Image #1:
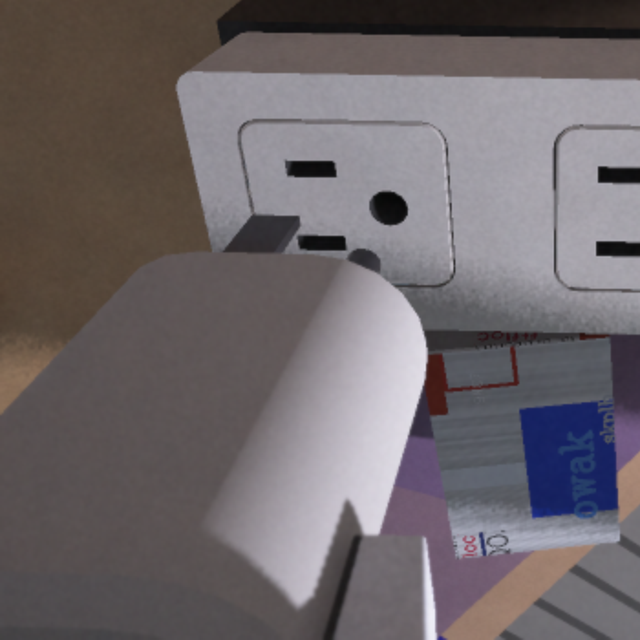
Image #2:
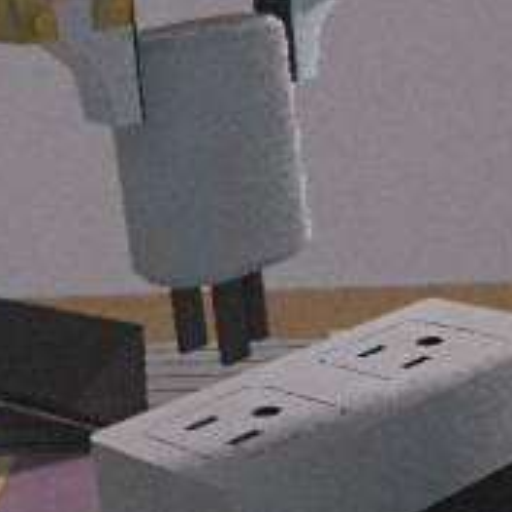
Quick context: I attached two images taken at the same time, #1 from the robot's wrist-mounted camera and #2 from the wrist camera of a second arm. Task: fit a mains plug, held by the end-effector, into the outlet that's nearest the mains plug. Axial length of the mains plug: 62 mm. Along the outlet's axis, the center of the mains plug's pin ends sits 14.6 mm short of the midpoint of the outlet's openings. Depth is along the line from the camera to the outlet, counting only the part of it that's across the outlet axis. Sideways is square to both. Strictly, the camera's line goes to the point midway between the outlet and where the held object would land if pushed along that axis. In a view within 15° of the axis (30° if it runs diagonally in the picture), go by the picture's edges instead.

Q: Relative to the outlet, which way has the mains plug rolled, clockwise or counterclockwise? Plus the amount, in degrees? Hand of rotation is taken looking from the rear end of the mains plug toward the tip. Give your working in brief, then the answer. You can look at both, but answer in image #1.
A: Across its tip, its midline runs from (262, 259) to (381, 262)
Matched to the outlet, that would run from (262, 259) to (381, 262)
So it's rolled about 0°
Answer: 0°
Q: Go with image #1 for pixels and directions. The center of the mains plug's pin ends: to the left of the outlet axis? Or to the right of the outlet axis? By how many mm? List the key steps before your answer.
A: Tip at (321, 260), outlet at (350, 207)
Gap along the axis ≈ 14.6 mm
Pushed straight in, it lands at (350, 210)
Its miss has a component of 1.8 px right
Scale that way ≈ 6.75 px/mm
Offset = 1.8 / 6.75 = 0.3 mm
Answer: 0.3 mm right
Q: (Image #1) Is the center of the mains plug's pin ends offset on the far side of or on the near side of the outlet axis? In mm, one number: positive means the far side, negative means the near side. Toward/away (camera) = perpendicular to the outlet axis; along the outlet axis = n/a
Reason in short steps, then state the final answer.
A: Image #1: tip at (321, 260), outlet at (350, 207)
Image #2: tip at (235, 348), outlet at (243, 421)
Let g be the gap along the axis, d the offset away from image #1's camera, and s the offset to the right in image #1
s ≈ 0.3 mm
In image #1 it looks 8.1 mm out along the axis: 0.53 g + 0.85 d = 8.1
In image #2 it looks 13.5 mm out along the axis: 0.94 g - 0.35 d + 0.04 s = 13.5
Solving: g = 14.5 mm, d = 0.5 mm
Answer: 0.5
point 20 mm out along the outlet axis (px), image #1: (309, 278)
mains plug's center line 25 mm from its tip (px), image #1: (252, 379)
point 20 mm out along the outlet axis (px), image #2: (230, 319)
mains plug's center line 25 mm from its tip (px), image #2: (218, 219)
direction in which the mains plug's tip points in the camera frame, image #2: [0.13, 0.99, 0.10]
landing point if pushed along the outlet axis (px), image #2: (245, 422)
